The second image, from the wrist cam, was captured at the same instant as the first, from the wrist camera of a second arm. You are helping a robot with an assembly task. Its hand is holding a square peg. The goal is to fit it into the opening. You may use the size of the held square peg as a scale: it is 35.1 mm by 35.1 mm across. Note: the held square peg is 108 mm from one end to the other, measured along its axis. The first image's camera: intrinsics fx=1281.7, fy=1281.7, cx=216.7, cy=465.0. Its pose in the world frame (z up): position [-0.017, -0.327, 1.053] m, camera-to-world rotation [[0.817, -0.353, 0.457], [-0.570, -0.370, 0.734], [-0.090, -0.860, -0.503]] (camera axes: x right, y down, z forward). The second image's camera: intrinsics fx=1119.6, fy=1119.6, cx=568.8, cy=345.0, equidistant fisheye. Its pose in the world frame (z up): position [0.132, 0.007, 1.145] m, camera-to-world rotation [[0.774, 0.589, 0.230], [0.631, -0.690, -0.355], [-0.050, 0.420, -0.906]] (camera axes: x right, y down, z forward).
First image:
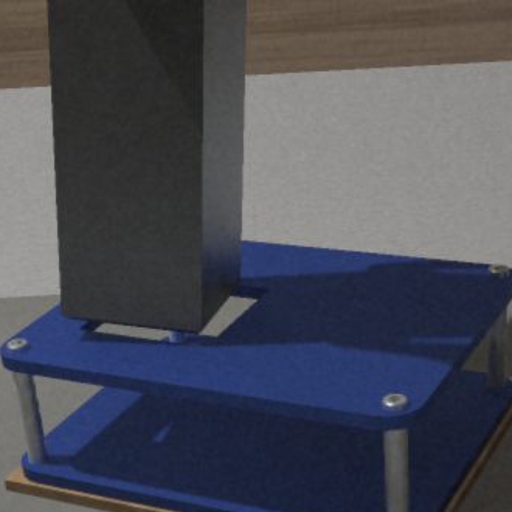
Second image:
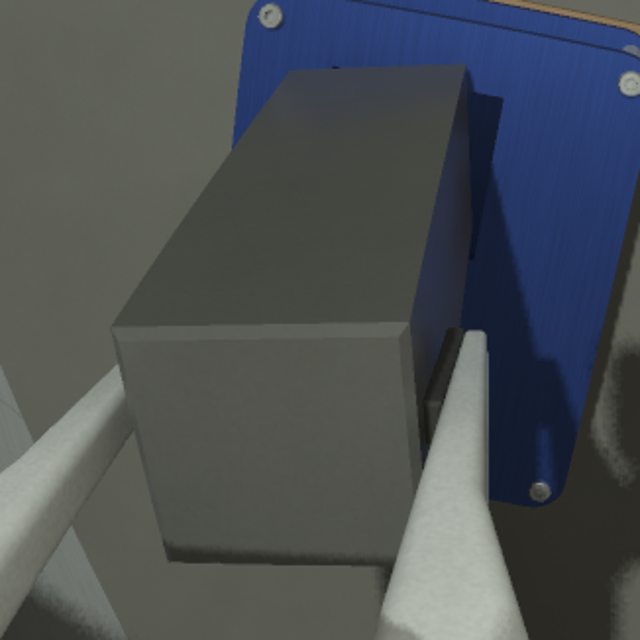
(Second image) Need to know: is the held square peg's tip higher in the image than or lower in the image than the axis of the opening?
Higher
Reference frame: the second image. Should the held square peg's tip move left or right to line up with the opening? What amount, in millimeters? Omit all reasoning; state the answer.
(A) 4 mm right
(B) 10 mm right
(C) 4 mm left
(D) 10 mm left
A
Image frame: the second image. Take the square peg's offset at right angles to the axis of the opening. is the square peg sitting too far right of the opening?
no
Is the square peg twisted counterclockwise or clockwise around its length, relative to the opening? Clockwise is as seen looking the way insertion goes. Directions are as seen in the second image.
Counterclockwise
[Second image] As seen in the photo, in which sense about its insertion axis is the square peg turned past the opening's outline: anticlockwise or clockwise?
anticlockwise
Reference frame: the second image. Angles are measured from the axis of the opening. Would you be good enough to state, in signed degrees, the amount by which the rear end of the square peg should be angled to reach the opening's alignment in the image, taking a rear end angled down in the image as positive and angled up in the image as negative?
-5°
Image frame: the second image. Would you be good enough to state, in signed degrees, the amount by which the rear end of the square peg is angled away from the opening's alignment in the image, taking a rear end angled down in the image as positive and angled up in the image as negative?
+5°
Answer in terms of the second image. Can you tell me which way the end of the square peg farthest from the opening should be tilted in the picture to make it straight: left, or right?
Left
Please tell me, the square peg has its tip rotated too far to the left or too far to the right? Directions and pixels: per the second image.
Too far to the left.
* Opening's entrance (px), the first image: (175,308)
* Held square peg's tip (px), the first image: (154,303)
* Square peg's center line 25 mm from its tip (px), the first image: (152,205)
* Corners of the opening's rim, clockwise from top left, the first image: (78,328), (149,275), (269,288), (205,346)
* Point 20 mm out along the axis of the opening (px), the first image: (166,233)
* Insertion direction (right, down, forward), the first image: [0.09, 0.86, 0.50]
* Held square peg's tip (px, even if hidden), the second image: (383,148)
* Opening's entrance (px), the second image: (404,164)
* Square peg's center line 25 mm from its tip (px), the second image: (366,194)
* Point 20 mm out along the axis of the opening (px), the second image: (384,192)
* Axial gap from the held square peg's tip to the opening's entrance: 3 mm
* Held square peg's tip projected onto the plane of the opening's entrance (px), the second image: (386,144)
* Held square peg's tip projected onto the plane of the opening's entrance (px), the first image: (155,313)
